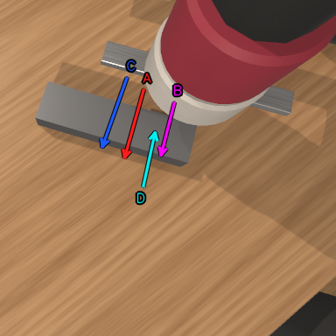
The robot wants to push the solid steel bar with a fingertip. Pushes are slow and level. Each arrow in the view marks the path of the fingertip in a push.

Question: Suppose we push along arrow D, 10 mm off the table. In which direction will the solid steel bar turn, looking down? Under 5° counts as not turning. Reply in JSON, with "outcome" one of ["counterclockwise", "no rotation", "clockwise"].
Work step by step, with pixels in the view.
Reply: The push goes from (143, 186) to (155, 132).
In the view, it goes mostly up.
The center of mass is at (114, 124).
The push's line passes right of the center of mass.
Pushing up, right of the center of mass, turns it counterclockwise.
Answer: {"outcome": "counterclockwise"}
